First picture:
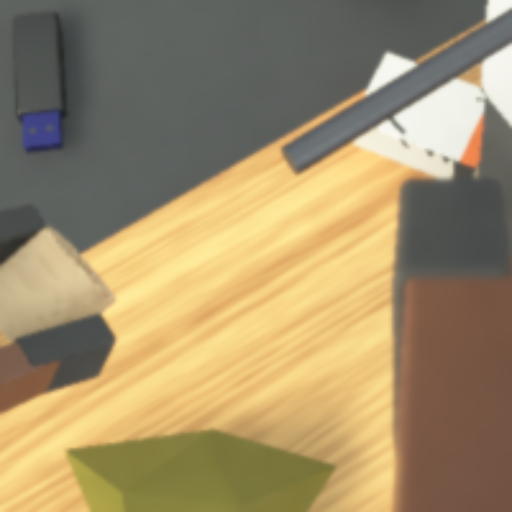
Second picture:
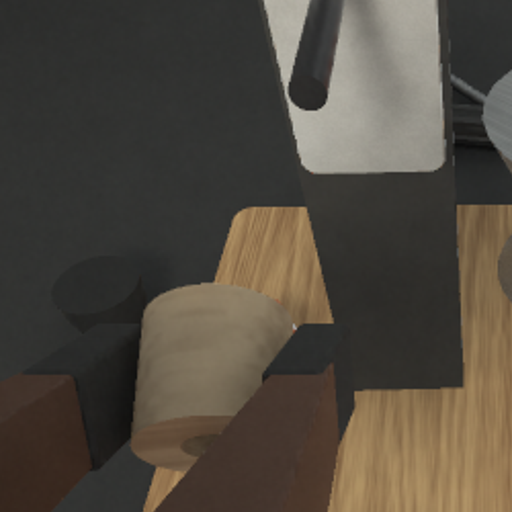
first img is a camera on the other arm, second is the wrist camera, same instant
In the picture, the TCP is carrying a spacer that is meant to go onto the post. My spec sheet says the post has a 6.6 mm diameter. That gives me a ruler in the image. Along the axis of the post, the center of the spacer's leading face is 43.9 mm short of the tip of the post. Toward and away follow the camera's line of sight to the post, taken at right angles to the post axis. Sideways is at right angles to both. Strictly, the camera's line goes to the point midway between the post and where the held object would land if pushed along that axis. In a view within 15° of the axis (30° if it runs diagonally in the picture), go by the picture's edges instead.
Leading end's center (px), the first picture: [82, 263]
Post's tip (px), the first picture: [289, 161]
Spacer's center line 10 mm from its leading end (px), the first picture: [44, 297]
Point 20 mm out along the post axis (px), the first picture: [203, 213]
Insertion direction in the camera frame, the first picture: [0.81, -0.53, 0.25]
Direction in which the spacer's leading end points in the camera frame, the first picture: [0.74, -0.66, 0.08]
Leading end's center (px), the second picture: [220, 322]
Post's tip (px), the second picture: [307, 93]
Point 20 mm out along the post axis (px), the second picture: [292, 164]
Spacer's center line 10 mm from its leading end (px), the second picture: [217, 384]
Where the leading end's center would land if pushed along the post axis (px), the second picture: [266, 142]
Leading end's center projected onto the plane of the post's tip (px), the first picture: [268, 150]
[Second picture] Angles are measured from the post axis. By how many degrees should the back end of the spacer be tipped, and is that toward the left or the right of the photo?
9°, toward the left.
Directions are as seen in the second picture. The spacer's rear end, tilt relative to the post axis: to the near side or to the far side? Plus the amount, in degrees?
9 deg to the far side
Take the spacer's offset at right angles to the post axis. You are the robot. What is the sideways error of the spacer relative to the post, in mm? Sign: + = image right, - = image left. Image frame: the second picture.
-4.7 mm
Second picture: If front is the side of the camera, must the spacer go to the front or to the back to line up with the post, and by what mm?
To the front, 12.1 mm.
